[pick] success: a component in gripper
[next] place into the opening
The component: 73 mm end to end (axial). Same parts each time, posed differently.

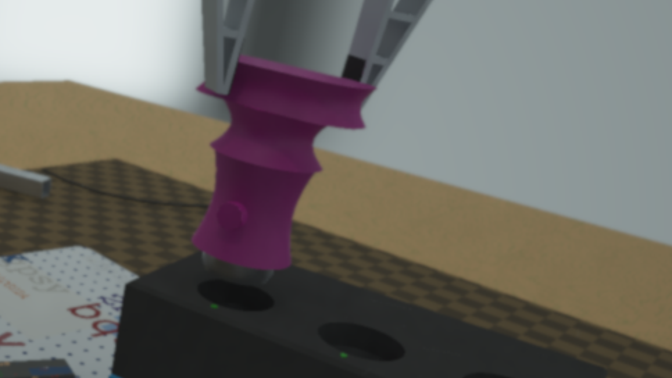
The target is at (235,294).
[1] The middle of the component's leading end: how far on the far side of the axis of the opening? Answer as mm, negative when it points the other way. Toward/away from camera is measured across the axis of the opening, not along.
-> 2.9
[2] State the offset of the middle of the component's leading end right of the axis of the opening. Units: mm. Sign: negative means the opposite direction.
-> -1.7

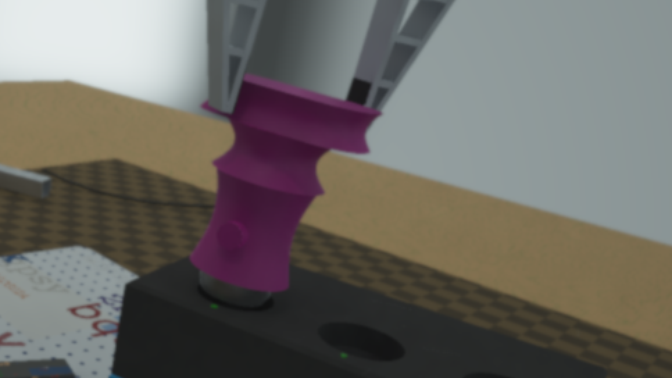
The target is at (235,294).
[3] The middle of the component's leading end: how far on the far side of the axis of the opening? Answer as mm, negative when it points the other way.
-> -2.1
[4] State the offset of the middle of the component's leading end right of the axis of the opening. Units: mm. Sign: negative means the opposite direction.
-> -1.3

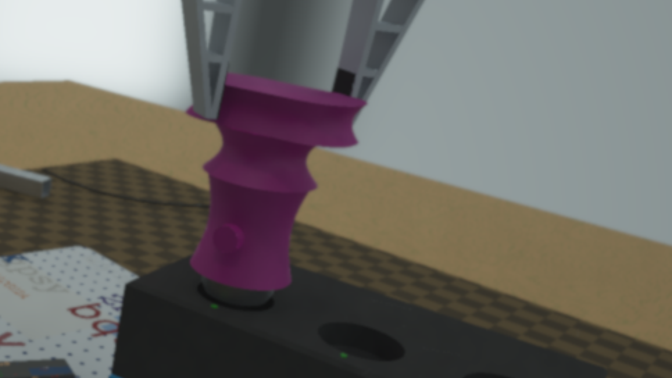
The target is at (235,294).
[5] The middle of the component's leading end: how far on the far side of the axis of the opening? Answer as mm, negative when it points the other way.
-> -0.5
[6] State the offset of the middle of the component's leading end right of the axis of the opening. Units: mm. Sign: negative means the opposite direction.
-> -0.1

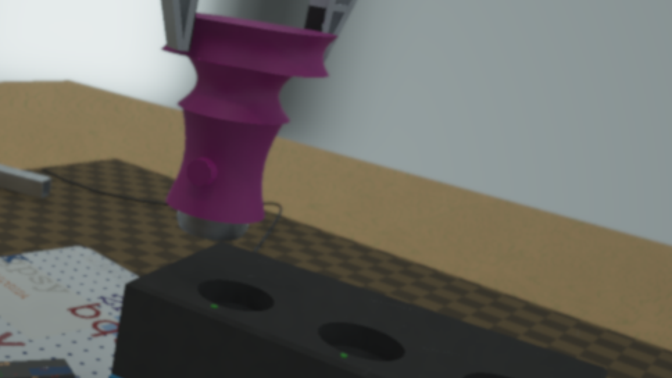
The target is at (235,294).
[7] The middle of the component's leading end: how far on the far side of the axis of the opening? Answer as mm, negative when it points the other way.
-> 7.8
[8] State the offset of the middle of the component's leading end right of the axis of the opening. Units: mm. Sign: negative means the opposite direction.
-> -13.0

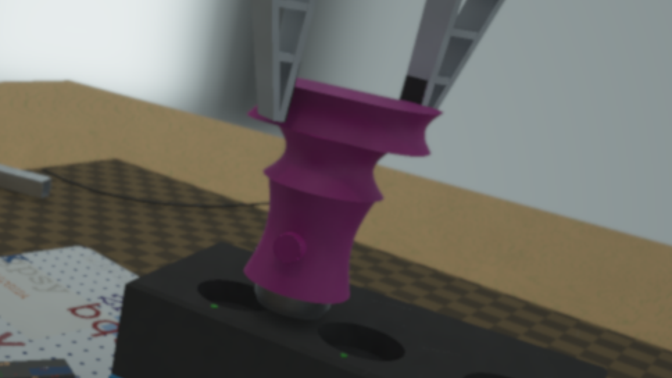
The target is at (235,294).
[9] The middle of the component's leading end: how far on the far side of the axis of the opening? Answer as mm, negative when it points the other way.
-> -7.6
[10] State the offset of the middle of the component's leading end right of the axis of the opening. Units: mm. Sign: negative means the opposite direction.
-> 18.6

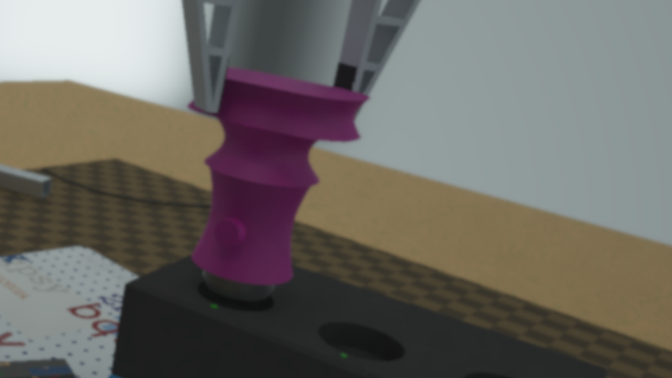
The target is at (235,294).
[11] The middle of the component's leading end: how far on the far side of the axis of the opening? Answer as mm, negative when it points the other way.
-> 0.0
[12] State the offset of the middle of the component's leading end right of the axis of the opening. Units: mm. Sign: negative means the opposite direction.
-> 0.0

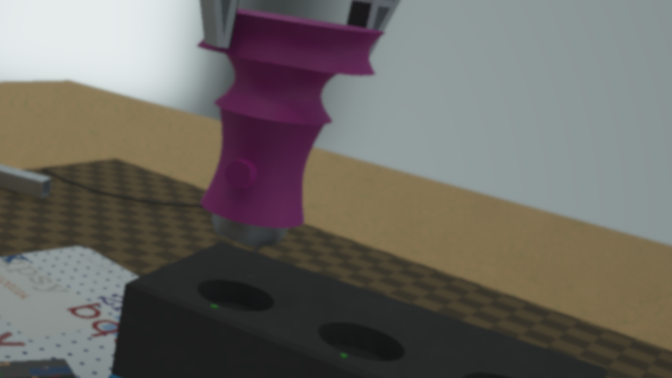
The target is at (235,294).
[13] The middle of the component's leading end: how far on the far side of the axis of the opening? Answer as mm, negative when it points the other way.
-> -0.4
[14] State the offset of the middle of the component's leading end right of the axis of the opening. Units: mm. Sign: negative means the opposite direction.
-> -0.3
